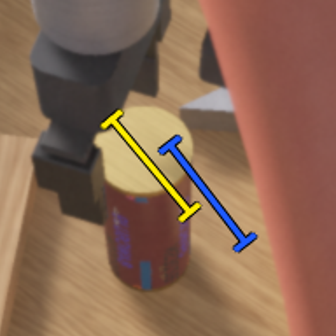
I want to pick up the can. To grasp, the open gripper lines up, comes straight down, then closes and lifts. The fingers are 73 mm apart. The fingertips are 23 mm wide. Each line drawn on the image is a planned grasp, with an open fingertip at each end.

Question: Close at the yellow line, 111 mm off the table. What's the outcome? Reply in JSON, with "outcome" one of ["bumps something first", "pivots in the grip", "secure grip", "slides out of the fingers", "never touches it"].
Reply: {"outcome": "secure grip"}
